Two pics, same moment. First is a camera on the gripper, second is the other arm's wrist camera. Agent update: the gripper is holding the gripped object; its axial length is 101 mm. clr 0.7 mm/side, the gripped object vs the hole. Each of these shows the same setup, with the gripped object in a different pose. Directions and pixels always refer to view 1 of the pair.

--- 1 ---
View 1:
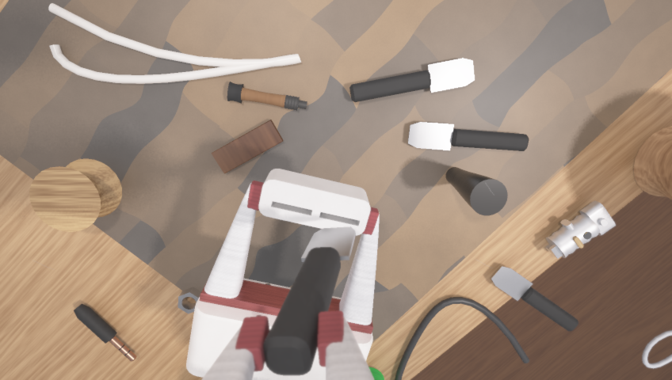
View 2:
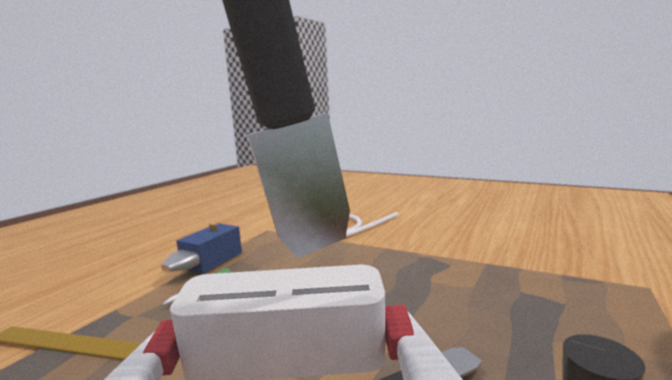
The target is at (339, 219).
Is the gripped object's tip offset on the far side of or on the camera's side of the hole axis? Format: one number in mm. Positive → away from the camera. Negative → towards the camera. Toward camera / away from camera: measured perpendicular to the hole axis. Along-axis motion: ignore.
-1
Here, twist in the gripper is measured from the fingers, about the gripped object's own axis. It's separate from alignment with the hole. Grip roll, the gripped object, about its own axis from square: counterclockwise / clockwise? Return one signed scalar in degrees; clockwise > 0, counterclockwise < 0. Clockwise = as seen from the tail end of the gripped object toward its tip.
-3
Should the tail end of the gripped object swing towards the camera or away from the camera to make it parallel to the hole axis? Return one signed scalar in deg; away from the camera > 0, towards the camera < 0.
+3
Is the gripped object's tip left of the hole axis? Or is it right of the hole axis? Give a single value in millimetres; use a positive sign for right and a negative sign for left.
-2
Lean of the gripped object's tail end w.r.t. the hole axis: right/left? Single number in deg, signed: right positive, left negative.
-10
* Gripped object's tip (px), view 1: (337, 228)
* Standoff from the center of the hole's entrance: 14 mm

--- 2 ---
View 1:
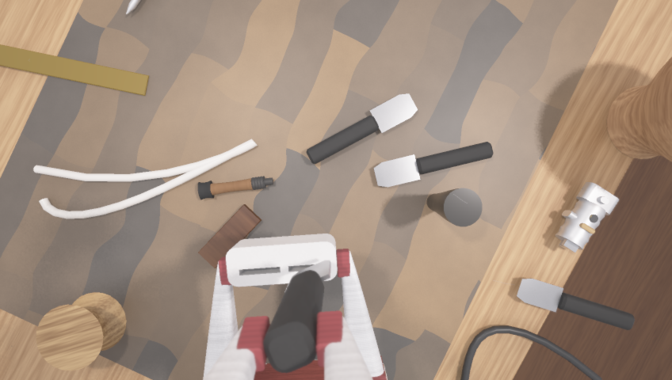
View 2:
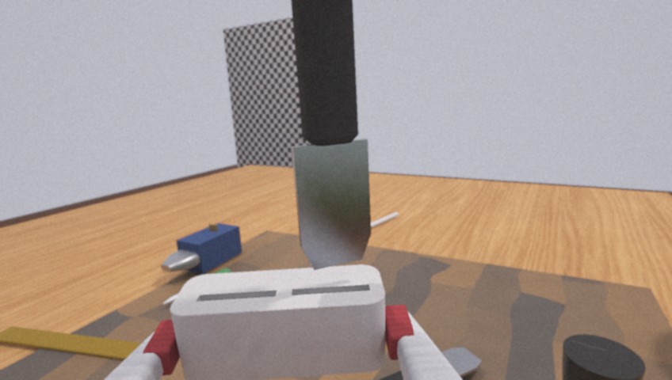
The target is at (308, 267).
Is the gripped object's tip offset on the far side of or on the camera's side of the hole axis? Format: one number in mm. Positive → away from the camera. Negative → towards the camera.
-3
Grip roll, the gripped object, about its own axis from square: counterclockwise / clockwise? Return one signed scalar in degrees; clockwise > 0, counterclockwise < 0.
-19
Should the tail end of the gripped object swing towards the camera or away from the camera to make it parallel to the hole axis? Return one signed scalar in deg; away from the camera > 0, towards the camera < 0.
+3
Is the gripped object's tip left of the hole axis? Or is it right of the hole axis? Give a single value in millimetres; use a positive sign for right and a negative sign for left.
+2
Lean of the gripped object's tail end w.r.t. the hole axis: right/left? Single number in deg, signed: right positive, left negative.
-1
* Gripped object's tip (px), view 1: (312, 266)
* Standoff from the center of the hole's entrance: 7 mm

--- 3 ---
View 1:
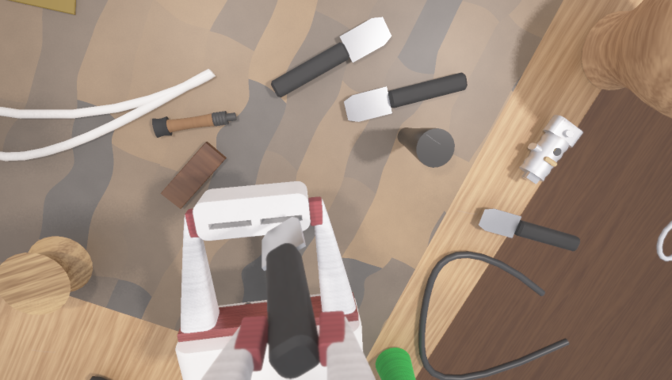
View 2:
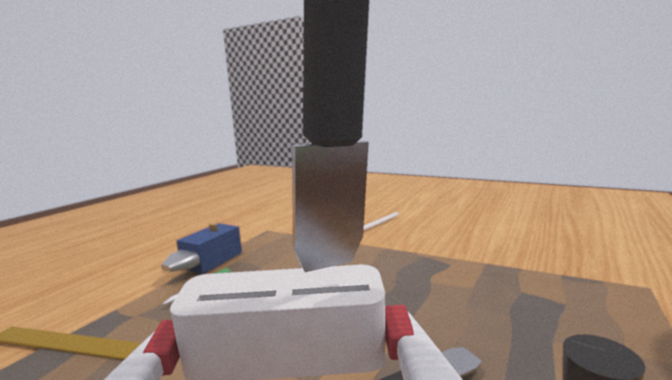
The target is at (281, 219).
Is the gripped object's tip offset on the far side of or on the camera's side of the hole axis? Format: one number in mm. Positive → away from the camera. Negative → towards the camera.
0
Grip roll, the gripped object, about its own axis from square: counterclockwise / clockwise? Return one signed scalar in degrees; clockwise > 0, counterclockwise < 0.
-26
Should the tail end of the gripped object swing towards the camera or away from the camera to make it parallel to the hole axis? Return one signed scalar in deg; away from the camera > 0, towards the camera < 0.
+1
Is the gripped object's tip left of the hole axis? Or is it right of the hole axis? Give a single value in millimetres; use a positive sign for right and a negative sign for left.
0
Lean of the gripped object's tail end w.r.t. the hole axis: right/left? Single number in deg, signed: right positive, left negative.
+5
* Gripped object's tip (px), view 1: (280, 224)
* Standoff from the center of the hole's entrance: 8 mm

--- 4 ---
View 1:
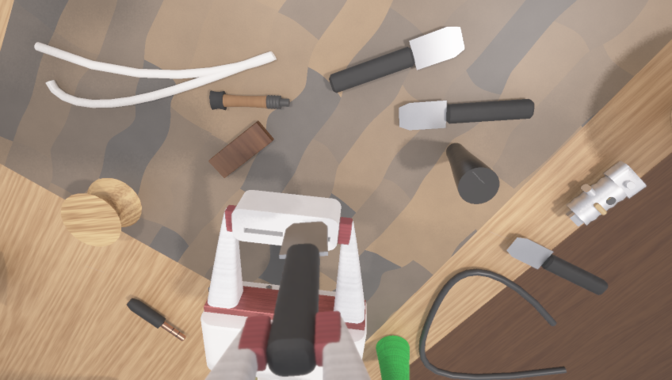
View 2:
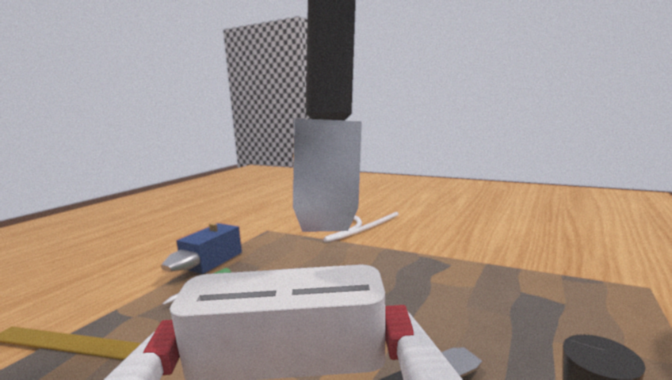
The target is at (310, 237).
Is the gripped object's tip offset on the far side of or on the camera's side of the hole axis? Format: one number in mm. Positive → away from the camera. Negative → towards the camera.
-17
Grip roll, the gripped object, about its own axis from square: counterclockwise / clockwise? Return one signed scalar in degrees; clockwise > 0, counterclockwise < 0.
0
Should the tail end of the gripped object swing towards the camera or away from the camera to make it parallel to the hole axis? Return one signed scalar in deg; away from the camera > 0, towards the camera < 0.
+11
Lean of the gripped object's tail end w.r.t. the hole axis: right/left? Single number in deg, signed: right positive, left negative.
+3
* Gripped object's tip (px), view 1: (307, 222)
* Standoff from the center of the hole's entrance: 11 mm
